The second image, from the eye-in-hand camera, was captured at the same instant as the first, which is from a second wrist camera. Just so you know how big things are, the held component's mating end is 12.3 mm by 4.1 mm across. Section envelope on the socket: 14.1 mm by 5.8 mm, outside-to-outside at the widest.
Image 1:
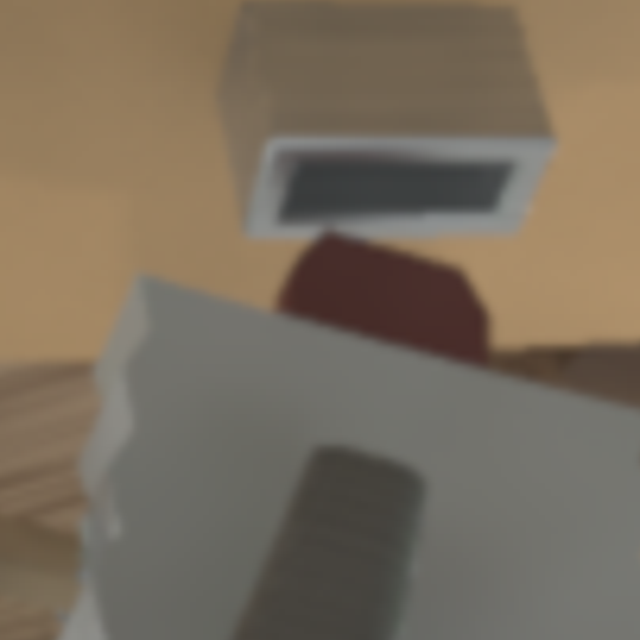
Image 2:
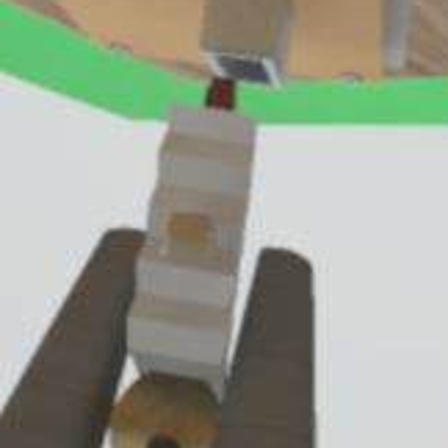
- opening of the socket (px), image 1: (400, 193)
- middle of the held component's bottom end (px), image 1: (386, 261)
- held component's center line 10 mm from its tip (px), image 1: (376, 393)
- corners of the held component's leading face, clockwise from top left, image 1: (325, 227), (462, 267), (446, 293), (311, 254)
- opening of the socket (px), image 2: (244, 71)
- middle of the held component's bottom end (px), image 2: (224, 92)
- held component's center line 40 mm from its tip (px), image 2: (179, 385)
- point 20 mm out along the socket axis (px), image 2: (226, 216)
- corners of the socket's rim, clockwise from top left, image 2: (216, 55), (259, 61), (270, 84), (230, 80)
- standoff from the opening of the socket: 4 mm
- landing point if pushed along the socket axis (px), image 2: (227, 67)
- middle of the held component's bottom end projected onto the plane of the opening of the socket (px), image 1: (375, 214)
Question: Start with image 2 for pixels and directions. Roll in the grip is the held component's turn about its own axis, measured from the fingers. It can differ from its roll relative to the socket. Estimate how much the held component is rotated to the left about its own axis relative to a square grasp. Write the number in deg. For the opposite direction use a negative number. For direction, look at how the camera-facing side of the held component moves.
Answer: -15.6
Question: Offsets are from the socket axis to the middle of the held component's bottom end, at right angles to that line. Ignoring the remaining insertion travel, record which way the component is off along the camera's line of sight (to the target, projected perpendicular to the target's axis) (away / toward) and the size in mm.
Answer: Toward, 1 mm
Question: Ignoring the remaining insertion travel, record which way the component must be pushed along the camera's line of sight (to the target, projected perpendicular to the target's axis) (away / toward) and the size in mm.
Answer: Away, 1 mm
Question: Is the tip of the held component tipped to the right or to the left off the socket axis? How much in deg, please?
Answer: right, 1.9 degrees
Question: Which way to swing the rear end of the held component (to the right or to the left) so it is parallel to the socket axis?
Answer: right
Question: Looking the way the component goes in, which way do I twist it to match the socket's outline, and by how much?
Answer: Counterclockwise, 7.2°
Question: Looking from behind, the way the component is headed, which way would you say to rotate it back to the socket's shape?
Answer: Counterclockwise.
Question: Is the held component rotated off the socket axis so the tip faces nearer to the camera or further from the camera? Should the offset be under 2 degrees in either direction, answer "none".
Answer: further
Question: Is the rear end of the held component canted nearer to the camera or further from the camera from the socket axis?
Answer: nearer
